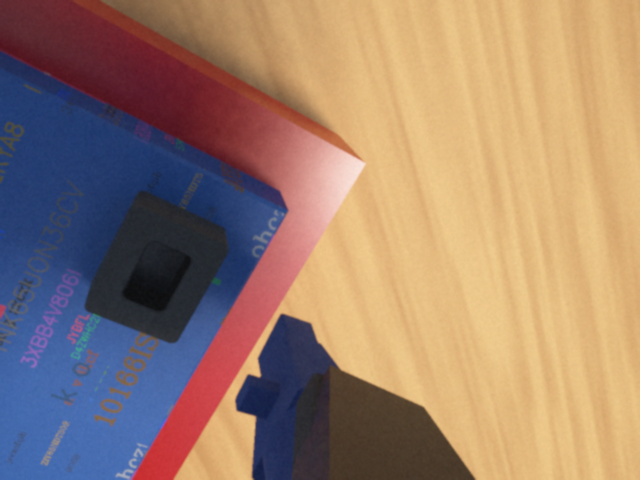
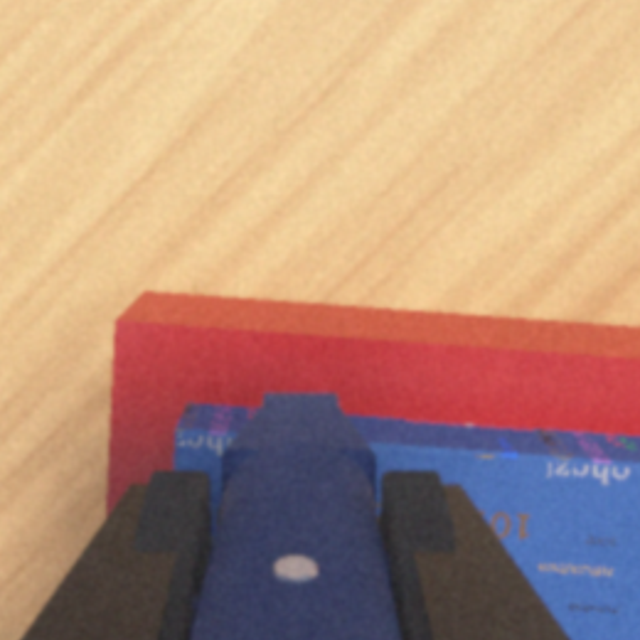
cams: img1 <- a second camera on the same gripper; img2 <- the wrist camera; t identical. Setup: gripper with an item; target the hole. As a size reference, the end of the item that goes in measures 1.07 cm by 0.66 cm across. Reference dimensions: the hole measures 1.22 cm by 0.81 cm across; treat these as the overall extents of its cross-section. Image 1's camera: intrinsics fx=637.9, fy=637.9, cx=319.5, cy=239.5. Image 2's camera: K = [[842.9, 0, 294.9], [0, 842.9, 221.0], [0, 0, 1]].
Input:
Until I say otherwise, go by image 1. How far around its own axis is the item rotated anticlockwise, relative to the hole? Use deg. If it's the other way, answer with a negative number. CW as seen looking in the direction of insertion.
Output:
4

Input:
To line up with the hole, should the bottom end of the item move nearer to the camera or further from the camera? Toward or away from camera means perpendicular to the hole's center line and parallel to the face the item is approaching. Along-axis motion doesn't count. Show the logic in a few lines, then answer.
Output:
Image 1: tip at (284, 340), hole at (156, 278)
Image 2: tip at (300, 413), hole at (286, 571)
Let g be the gap along the axis, d the offset away from image 1's camera, and s the offset to the right in image 1
s ≈ 21.4 mm
In image 1 it looks 9.8 mm out along the axis: 0.43 g + 0.88 d - 0.19 s = 9.8
In image 2 it looks -21.2 mm out along the axis: 0.49 g - 0.47 d - 0.74 s = -21.2
Solving: g = 2.8 mm, d = 14.4 mm
Answer: Nearer

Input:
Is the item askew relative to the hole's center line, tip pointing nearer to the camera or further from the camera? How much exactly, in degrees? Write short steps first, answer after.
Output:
If it were straight, the item would be seen about 32° from end-on
It's seen about 33° from end-on
Its rear end leans 33 - 32 = 1° further from the camera, so its tip points nearer to the camera
Answer: Nearer, 1°

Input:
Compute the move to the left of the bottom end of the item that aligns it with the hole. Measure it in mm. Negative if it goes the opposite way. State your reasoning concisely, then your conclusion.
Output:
Tip at (284, 340), hole at (156, 278)
Gap along the axis ≈ 2.7 mm
Pushed straight in, it lands at (282, 332)
Its miss has a component of 118.4 px to the right
Scale that way ≈ 5.52 px/mm
Offset = 118.4 / 5.52 = 21.4 mm
Answer: 21.4

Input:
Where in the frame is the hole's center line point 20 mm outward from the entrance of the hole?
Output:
(151, 337)

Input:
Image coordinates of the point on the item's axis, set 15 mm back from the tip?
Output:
(296, 387)

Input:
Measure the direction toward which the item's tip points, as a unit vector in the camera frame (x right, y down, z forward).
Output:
[-0.19, -0.38, 0.90]

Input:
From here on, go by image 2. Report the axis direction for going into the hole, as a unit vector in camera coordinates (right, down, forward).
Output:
[0.02, -0.11, 0.99]

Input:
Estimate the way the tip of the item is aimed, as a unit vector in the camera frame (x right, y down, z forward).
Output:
[0.01, -0.11, 0.99]

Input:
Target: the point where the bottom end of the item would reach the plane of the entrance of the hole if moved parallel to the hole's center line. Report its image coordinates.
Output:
(300, 407)

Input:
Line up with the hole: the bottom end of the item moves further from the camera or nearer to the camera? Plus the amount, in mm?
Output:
Further, 25.8 mm

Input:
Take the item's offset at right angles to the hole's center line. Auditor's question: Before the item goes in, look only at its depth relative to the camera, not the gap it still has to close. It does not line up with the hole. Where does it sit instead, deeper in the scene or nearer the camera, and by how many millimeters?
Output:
Nearer the camera, 25.8 mm
